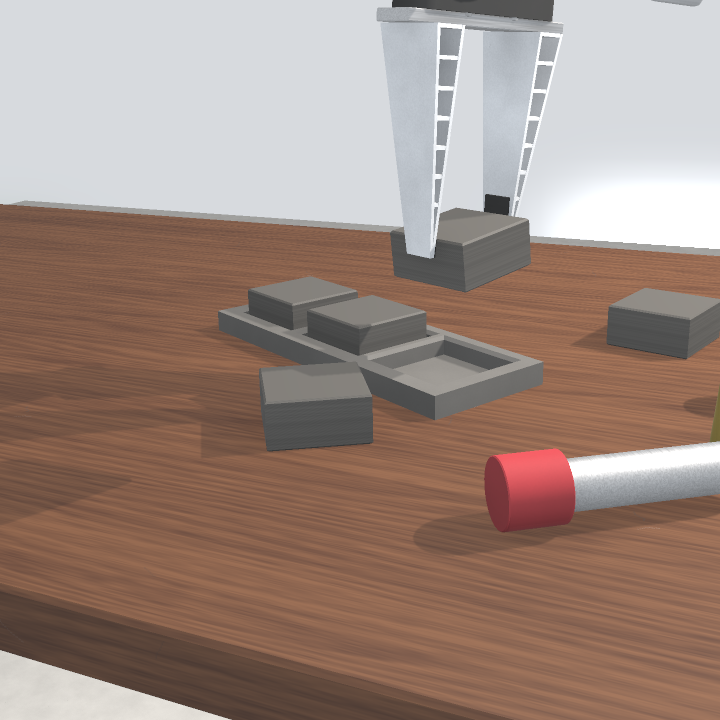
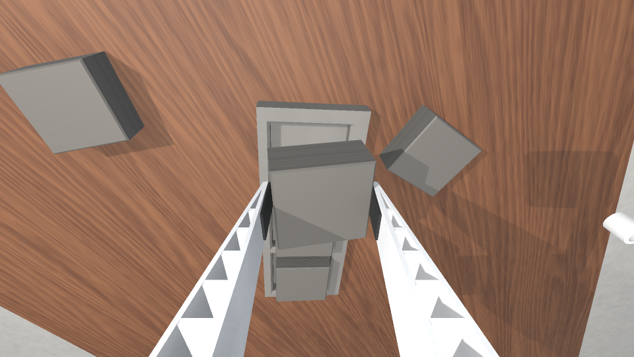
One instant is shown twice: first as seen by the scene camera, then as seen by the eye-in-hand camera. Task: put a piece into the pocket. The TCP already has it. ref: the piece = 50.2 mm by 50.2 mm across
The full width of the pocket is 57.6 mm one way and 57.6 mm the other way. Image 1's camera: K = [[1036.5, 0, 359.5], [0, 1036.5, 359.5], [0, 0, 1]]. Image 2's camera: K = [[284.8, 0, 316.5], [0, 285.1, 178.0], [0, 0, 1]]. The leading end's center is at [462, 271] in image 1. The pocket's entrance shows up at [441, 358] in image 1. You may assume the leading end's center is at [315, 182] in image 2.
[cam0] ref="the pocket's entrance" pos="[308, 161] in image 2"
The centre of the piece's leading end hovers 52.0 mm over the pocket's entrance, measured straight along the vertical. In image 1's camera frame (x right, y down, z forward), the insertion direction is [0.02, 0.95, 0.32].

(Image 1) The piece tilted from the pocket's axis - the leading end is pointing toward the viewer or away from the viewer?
away

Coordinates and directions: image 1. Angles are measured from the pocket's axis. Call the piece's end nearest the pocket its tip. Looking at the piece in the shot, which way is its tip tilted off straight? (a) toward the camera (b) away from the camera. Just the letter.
b

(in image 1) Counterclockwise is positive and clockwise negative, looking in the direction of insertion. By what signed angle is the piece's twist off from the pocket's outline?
+4°

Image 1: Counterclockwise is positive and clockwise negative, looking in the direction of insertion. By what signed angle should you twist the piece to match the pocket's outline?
-4°

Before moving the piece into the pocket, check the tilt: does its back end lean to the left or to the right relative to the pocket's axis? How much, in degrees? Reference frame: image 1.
4° left

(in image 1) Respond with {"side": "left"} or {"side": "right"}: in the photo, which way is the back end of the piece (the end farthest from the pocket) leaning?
{"side": "left"}

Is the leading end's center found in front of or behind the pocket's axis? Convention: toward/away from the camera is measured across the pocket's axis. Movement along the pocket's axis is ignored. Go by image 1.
in front

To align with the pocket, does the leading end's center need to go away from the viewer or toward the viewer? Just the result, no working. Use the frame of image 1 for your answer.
away

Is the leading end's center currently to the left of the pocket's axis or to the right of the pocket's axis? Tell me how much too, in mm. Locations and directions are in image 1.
11.0 mm right
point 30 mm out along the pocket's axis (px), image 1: [441, 305]
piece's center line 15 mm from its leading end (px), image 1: [460, 243]
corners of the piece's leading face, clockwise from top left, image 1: [396, 276], [459, 251], [528, 265], [465, 292]
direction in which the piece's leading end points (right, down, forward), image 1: [0.10, 0.92, 0.38]
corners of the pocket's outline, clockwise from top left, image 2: [269, 124], [351, 126], [341, 192], [271, 191]
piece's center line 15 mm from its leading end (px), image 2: [320, 197]
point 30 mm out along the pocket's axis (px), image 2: [311, 183]
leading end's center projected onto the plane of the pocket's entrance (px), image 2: [309, 142]
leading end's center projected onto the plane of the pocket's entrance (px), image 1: [461, 365]
